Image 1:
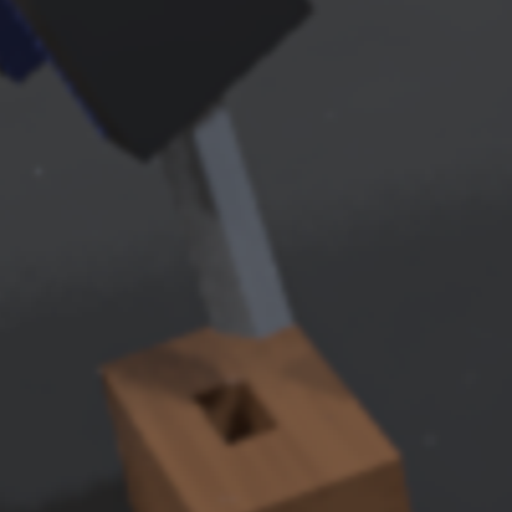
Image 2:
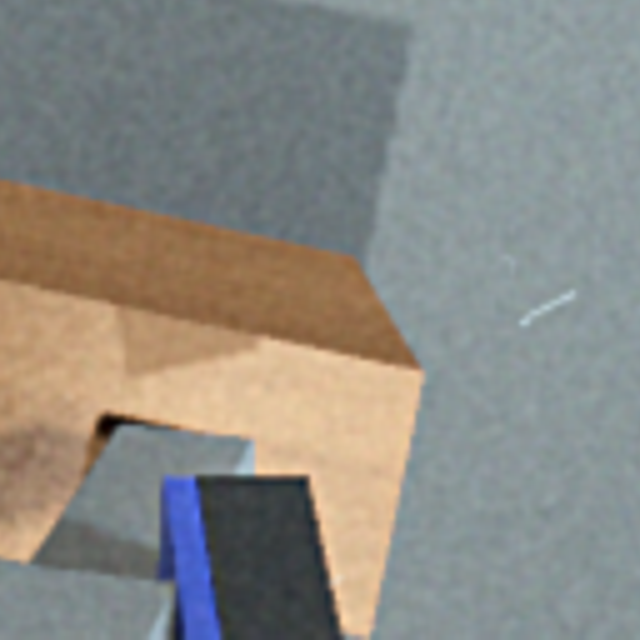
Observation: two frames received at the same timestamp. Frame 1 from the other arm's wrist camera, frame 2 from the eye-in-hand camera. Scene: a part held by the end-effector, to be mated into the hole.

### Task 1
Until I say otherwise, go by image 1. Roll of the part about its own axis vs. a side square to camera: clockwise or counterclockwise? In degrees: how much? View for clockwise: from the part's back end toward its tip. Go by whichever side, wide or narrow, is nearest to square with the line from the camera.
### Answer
24° counterclockwise
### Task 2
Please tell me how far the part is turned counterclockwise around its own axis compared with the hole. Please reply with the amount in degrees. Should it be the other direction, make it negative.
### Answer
13
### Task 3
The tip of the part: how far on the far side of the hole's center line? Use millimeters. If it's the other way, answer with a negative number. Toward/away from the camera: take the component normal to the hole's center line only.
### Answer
0.8
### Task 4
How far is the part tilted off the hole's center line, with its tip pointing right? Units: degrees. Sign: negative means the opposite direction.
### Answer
5
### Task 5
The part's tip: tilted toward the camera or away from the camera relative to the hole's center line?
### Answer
toward
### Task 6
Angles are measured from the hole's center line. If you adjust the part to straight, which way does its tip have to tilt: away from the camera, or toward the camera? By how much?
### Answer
Away from the camera, 17 degrees
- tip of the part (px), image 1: (253, 328)
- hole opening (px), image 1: (234, 410)
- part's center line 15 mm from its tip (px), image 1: (208, 185)
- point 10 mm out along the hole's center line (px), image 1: (216, 324)
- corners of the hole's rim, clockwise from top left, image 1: (191, 394), (242, 376), (278, 426), (226, 445)
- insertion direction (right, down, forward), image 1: [0.17, 0.91, 0.38]
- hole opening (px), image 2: (163, 464)
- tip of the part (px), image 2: (186, 460)
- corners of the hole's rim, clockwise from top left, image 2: (98, 412), (243, 443), (228, 516), (83, 484)
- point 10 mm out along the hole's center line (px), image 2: (178, 521)
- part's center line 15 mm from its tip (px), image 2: (142, 539)
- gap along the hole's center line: 8.2 mm
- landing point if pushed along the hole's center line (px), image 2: (173, 416)
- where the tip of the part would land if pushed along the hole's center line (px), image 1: (268, 398)
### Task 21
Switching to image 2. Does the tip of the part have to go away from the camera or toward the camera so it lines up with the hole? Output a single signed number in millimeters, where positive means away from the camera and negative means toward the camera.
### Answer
3.2
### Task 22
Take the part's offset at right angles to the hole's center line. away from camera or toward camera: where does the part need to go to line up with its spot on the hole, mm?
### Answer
away from camera, 3.2 mm
